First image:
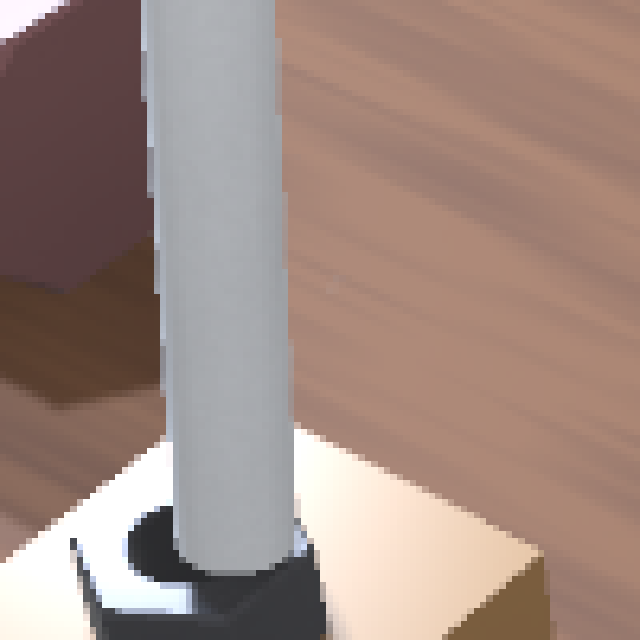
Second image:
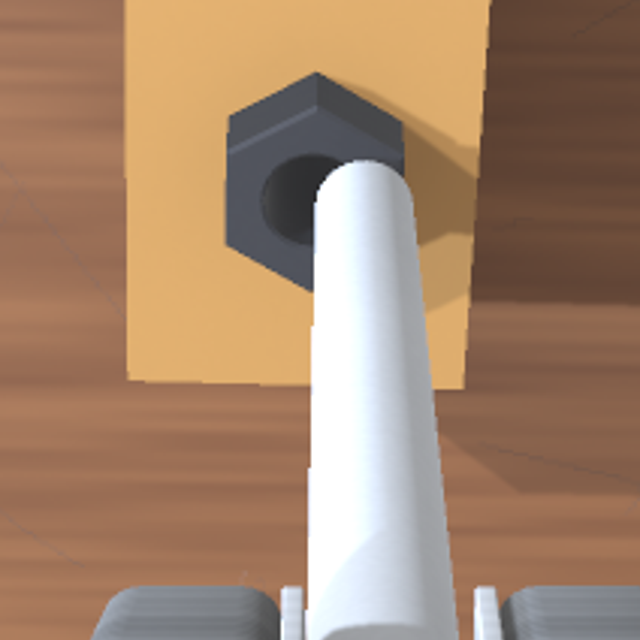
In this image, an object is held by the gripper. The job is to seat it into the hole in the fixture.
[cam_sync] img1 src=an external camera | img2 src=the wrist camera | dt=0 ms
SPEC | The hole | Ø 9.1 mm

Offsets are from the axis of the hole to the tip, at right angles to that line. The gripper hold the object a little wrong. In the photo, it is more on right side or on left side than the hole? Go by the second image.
Right side

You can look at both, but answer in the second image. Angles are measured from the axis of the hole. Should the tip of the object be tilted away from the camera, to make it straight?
No

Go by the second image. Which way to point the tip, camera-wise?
Toward the camera.
